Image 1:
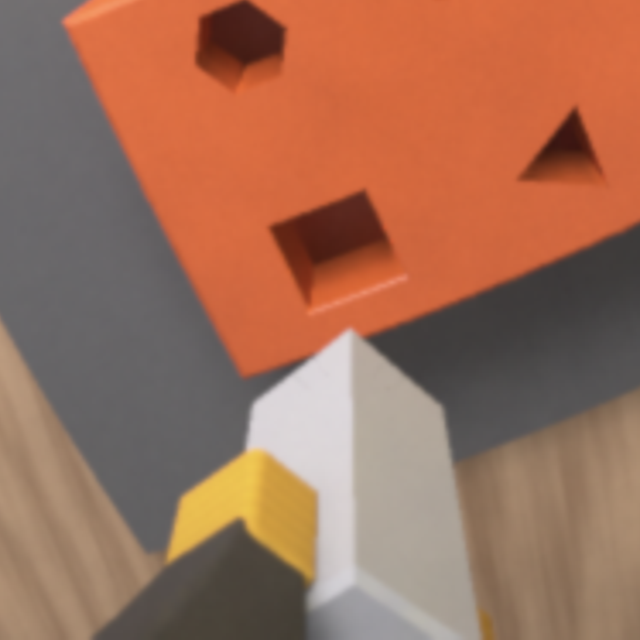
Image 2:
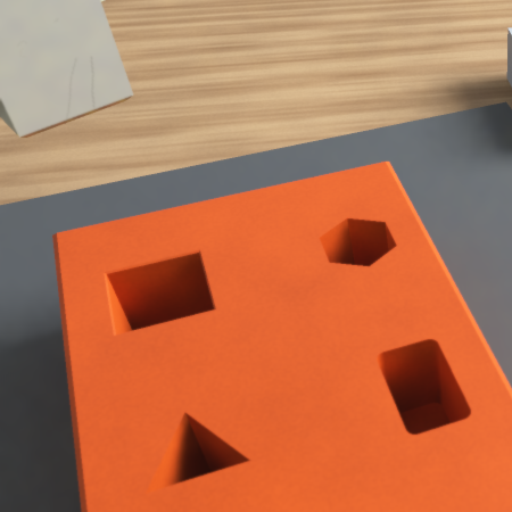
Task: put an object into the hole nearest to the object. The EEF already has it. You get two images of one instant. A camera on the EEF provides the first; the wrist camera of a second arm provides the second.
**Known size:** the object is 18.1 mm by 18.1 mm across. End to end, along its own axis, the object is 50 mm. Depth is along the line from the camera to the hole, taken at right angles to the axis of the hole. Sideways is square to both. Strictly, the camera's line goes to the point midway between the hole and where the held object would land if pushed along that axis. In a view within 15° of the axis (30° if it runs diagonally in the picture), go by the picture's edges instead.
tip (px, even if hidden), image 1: (347, 402)
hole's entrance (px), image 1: (337, 252)
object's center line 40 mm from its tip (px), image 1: (349, 594)
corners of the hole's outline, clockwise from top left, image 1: (268, 227), (365, 190), (406, 276), (310, 312)
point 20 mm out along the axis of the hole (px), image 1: (337, 303)
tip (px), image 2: (55, 97)
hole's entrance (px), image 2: (159, 290)
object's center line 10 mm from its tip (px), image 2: (31, 39)
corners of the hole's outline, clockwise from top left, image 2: (105, 272), (198, 251), (213, 308), (115, 333)
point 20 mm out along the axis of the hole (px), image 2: (127, 212)
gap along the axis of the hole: 44.9 mm
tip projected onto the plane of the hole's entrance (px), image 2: (140, 295)
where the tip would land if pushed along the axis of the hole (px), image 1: (346, 268)

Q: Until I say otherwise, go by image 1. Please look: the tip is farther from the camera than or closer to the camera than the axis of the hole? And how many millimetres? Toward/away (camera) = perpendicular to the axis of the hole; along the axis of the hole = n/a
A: farther, 3.2 mm

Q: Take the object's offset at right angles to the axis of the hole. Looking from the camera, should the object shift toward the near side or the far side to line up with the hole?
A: Near side

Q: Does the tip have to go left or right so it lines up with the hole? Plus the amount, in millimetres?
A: left, 1.5 mm

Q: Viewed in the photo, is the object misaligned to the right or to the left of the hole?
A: Right

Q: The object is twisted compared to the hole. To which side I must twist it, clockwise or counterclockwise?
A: Clockwise

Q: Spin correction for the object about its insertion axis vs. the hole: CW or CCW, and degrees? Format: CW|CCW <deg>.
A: CW 20
